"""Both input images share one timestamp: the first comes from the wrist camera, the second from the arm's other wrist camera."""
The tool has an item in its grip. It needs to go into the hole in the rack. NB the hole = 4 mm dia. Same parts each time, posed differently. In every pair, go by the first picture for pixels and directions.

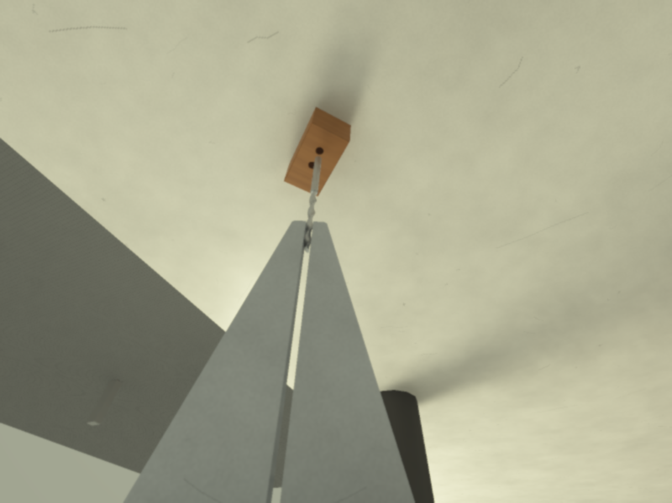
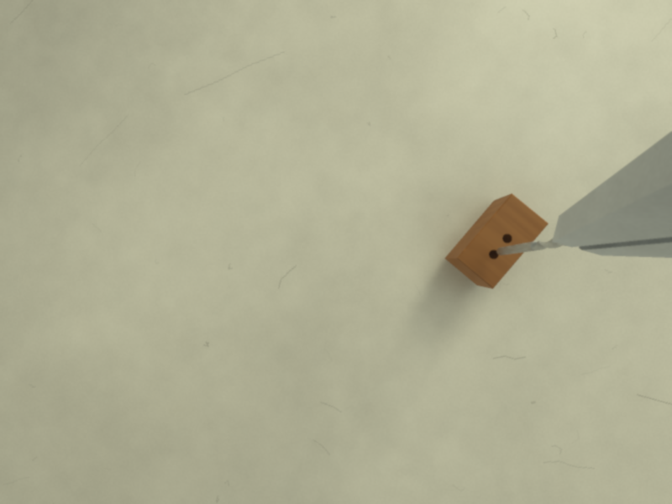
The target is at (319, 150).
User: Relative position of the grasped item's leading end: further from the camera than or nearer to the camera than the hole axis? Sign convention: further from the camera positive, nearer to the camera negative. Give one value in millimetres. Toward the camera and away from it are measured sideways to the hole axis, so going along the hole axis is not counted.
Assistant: 1.2

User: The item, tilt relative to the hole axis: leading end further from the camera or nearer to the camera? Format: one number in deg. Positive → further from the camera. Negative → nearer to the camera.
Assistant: -2

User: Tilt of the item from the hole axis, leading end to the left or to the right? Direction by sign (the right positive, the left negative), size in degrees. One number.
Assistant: -2

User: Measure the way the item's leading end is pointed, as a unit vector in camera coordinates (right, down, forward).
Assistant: [0.03, -0.71, 0.70]

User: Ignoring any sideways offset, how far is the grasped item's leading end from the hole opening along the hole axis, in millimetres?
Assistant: 5.3 mm

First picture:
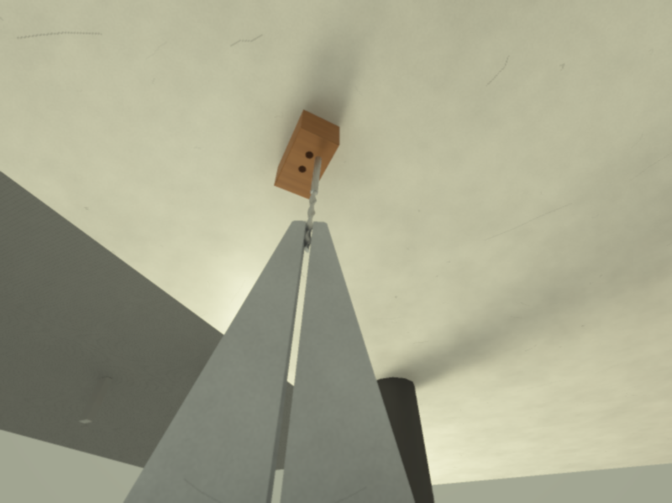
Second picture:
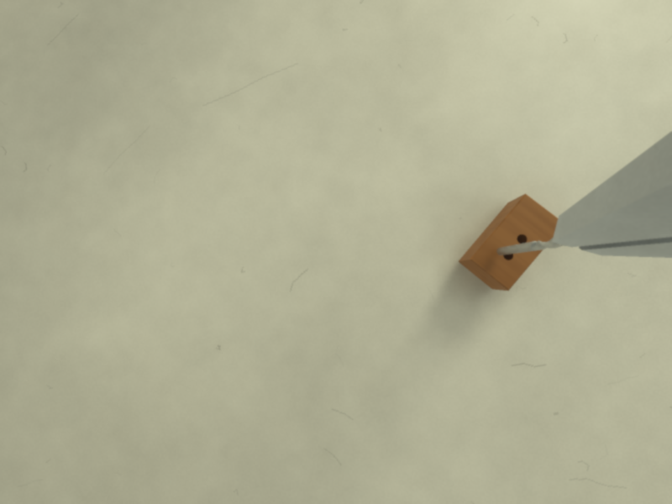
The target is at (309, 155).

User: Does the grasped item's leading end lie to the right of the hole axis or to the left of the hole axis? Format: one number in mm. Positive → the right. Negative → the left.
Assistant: 4.3

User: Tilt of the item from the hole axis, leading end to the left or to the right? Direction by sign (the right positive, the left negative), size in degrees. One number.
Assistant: 2

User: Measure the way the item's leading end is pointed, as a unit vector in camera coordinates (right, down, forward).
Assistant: [0.03, -0.71, 0.70]

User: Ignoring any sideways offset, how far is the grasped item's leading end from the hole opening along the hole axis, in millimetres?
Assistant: 2.5 mm

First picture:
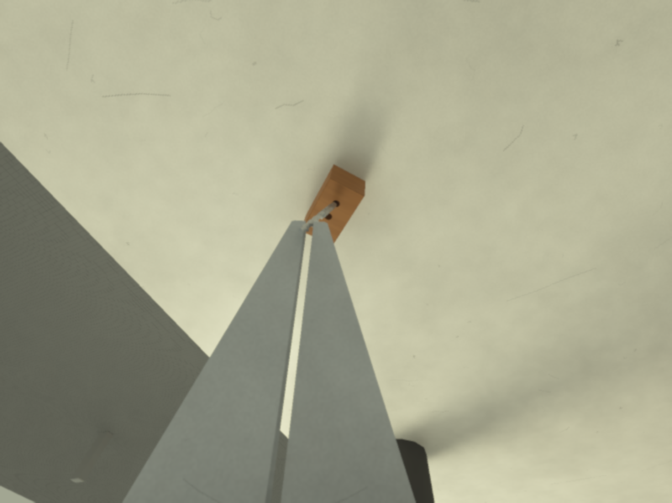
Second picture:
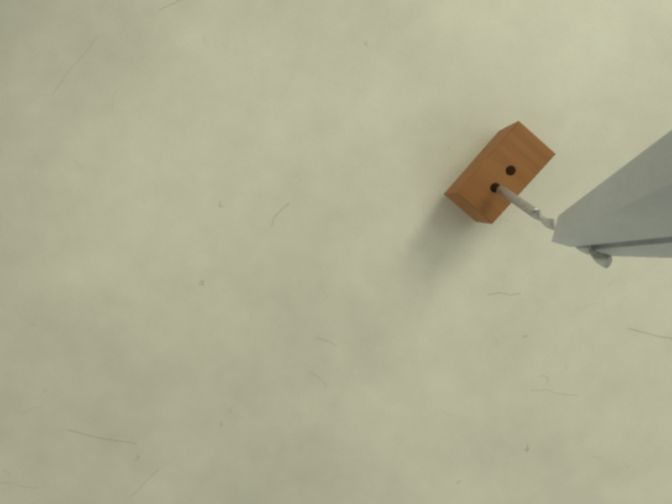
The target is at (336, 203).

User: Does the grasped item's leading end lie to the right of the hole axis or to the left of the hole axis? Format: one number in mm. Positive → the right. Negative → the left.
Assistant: -1.0

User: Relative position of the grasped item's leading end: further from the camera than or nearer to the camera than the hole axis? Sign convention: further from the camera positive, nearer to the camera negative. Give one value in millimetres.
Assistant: -0.4

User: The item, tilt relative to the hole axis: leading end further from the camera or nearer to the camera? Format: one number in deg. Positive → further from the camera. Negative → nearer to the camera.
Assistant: 17

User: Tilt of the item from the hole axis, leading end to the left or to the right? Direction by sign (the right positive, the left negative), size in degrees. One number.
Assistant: 9

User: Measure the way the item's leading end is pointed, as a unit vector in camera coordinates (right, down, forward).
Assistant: [0.18, -0.28, 0.95]

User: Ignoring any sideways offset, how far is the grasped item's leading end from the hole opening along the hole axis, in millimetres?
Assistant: 2.6 mm

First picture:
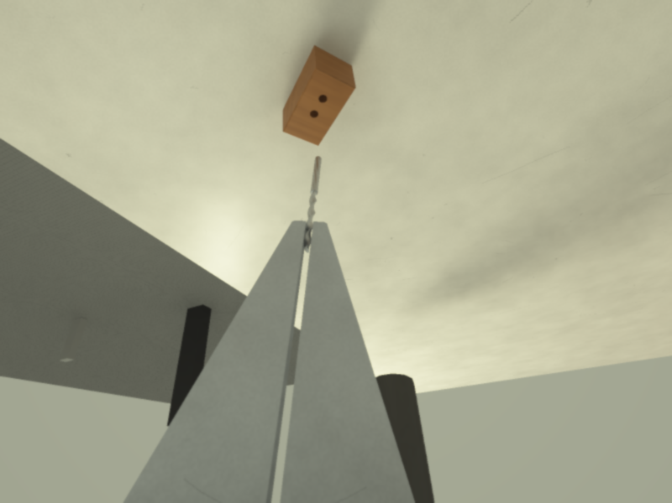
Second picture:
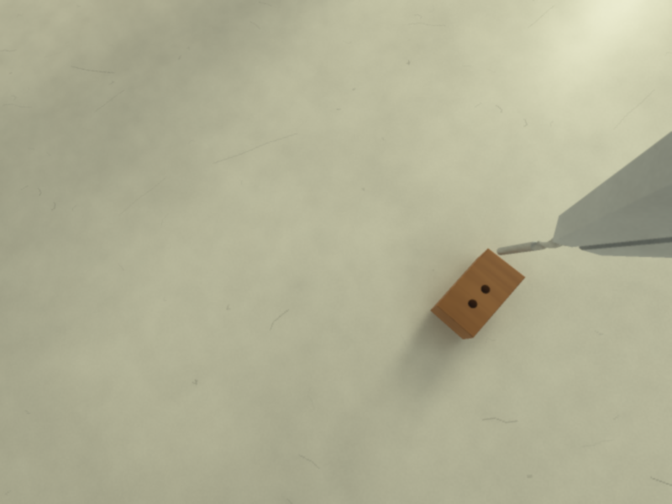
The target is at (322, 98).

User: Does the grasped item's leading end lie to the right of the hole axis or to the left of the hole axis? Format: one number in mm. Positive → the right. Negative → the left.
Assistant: -4.2

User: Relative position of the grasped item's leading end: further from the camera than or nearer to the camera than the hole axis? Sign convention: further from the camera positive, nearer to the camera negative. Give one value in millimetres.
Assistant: 20.1

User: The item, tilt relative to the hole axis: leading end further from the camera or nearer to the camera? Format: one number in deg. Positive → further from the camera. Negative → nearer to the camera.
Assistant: 11

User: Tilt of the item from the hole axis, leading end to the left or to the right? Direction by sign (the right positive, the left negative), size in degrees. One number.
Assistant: 6

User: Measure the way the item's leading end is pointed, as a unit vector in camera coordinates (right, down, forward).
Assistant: [0.03, -0.71, 0.70]

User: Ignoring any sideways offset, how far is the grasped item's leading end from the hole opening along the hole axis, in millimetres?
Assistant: 15.8 mm

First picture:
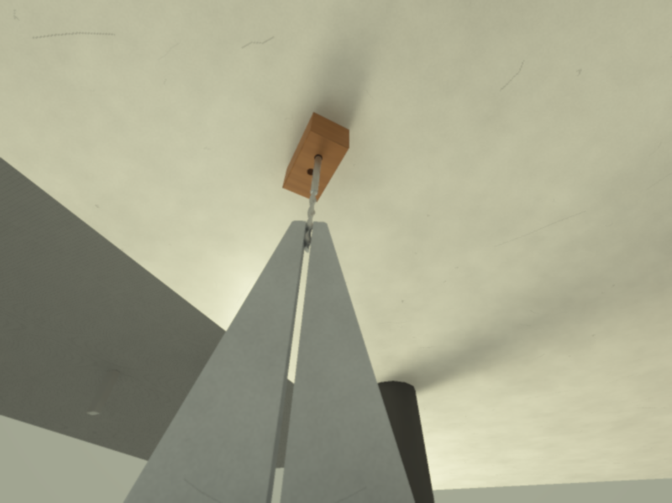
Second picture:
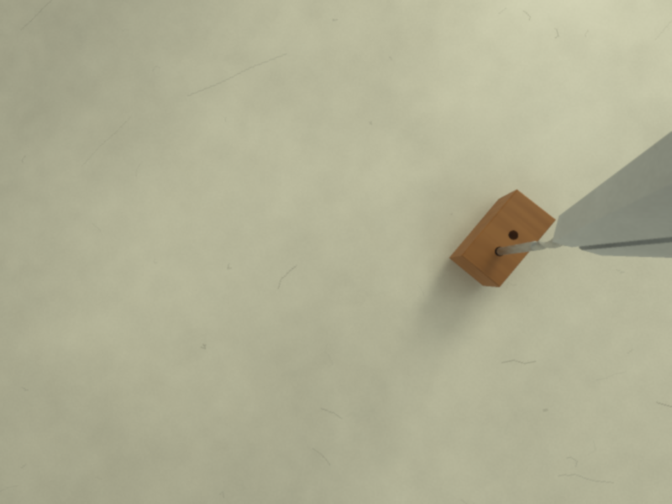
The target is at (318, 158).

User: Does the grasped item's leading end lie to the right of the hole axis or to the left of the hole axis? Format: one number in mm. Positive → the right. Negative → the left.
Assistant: 0.0

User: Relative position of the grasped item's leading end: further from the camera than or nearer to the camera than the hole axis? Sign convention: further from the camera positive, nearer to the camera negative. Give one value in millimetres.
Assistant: 0.0

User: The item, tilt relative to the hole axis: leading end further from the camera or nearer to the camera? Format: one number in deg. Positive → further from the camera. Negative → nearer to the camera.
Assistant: 0

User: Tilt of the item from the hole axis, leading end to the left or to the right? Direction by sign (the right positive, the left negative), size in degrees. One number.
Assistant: 0

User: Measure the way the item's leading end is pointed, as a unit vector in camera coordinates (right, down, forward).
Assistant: [0.03, -0.71, 0.70]

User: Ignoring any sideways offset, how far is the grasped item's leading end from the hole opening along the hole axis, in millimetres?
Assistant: 0.6 mm

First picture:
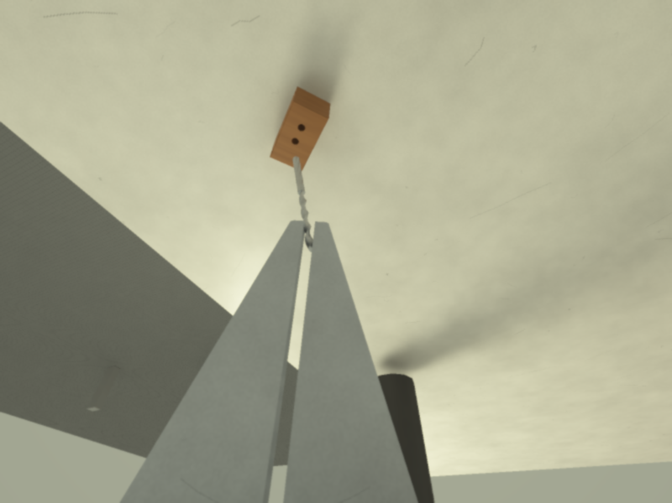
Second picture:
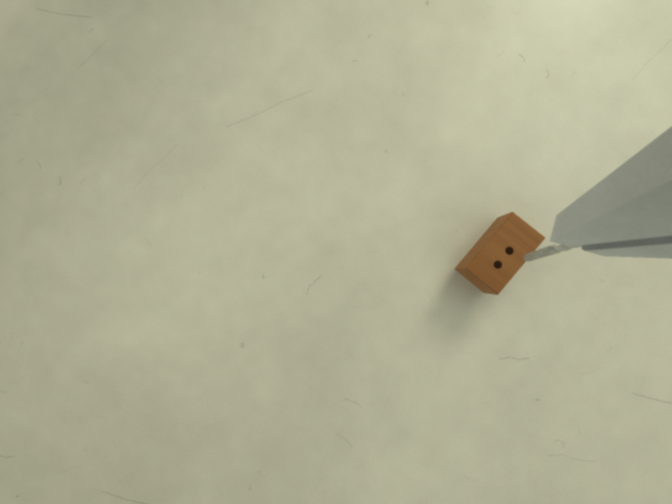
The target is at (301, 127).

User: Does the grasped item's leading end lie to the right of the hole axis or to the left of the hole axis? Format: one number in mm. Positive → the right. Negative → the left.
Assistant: 0.6

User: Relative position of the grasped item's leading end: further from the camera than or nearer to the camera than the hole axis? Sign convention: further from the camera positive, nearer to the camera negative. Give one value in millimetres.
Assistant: 1.9

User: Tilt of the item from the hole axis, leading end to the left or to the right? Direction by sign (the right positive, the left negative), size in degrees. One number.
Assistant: -11

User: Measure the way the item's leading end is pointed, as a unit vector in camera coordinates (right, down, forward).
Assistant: [-0.17, -0.71, 0.69]

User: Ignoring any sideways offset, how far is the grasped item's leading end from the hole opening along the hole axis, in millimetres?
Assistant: 27.2 mm
